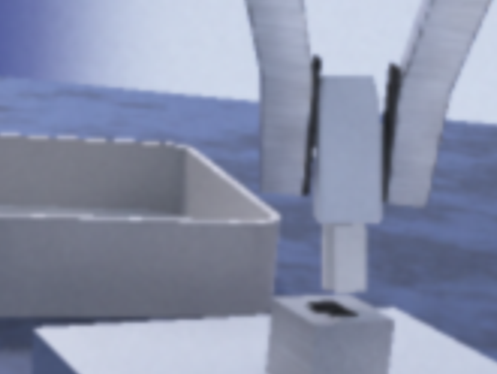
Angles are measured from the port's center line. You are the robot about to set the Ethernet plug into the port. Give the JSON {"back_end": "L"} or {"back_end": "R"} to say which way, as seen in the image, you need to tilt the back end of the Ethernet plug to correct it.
{"back_end": "R"}
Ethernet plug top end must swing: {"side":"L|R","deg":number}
{"side":"R","deg":7}
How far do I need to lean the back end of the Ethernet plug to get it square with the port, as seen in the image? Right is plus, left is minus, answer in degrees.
7°
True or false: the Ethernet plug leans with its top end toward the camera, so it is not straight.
False
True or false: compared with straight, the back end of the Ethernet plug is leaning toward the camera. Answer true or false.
false
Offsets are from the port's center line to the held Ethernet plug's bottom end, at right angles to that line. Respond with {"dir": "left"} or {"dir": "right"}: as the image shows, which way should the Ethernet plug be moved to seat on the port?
{"dir": "left"}
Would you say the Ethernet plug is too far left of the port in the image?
No
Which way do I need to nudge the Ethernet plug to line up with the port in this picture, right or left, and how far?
Left, 2.9 mm
